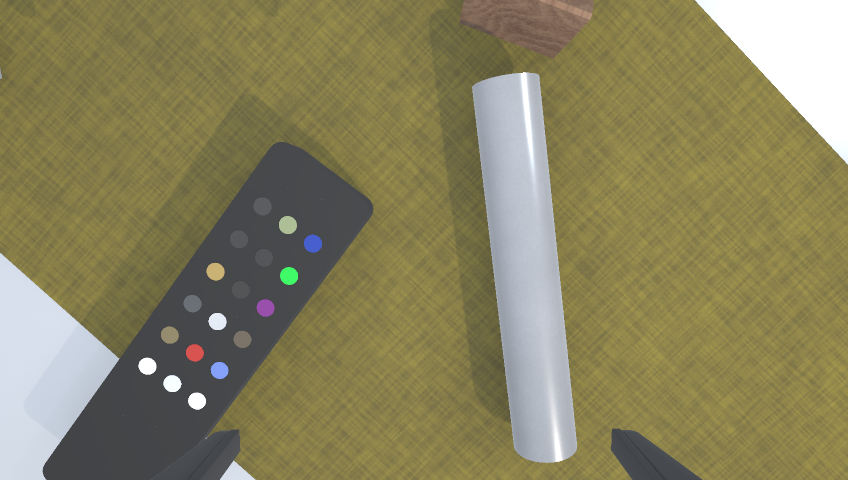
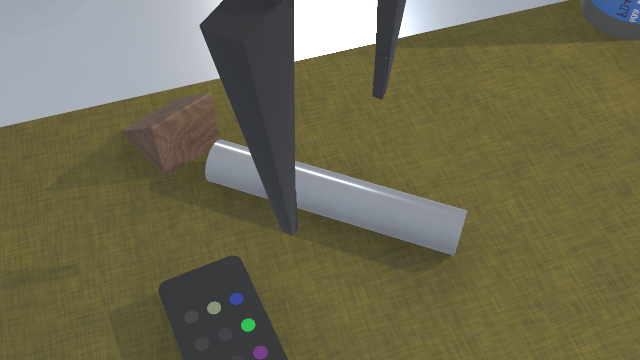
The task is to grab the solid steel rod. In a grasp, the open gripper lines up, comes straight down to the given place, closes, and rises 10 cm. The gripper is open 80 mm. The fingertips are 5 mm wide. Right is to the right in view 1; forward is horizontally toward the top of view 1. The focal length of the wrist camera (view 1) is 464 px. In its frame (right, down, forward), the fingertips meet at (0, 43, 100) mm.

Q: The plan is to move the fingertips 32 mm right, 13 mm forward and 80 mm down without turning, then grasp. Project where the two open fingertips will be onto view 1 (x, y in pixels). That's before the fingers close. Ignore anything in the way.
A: (403, 299) and (611, 298)

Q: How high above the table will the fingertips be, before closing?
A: 22 mm

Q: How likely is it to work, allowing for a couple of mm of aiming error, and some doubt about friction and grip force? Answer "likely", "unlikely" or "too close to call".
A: unlikely

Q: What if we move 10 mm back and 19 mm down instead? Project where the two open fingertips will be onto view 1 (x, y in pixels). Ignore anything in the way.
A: (271, 435) and (579, 434)

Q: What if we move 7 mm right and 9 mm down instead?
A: (285, 418) and (623, 417)

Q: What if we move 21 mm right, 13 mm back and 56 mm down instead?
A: (368, 391) and (605, 390)
